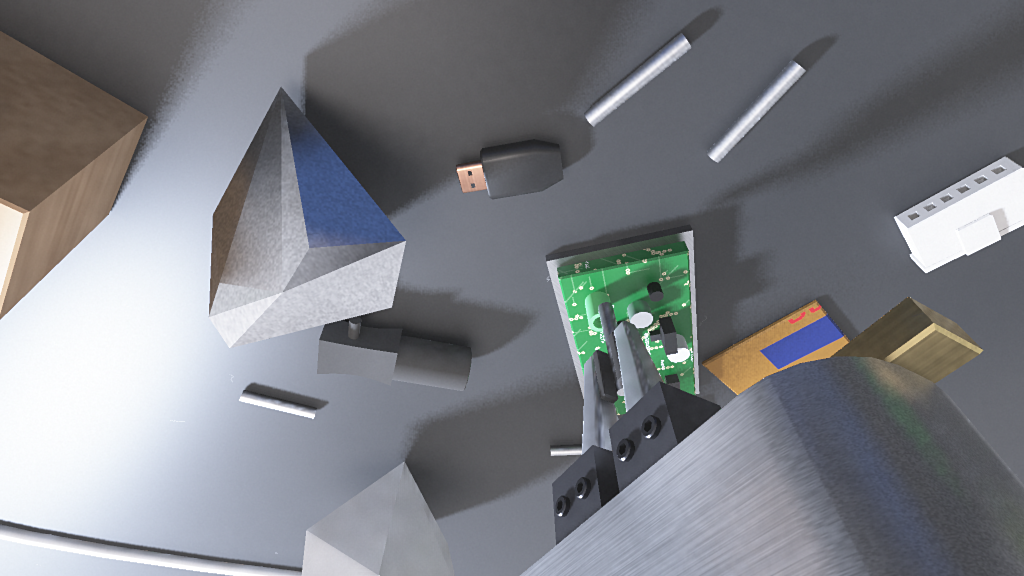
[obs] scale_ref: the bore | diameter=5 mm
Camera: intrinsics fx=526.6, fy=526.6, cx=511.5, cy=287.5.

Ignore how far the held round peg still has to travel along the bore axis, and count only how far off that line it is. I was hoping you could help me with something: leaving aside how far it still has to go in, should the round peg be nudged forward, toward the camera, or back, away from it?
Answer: back

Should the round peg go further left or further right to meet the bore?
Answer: left

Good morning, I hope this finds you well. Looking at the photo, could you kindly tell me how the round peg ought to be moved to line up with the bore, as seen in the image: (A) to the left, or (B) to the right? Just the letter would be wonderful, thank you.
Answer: A

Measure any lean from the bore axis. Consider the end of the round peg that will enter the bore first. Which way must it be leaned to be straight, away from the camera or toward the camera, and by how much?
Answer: Away from the camera, 9°

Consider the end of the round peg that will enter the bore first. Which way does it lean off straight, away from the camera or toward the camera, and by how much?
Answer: Toward the camera, 9°
